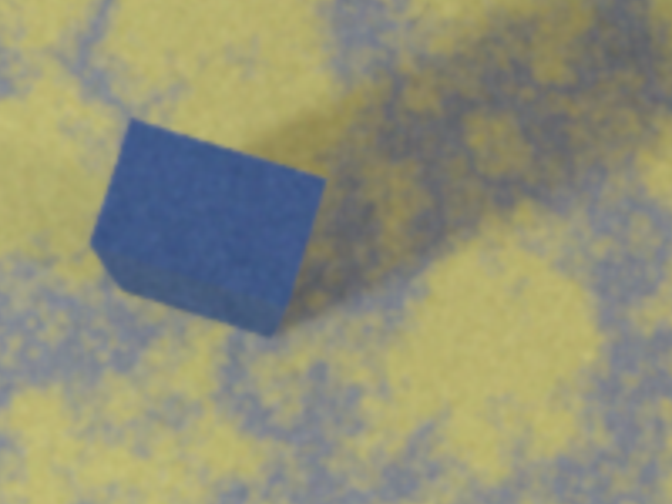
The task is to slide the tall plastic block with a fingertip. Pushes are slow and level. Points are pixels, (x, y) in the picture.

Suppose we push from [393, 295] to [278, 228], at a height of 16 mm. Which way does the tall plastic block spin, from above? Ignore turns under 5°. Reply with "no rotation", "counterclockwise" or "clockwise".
counterclockwise
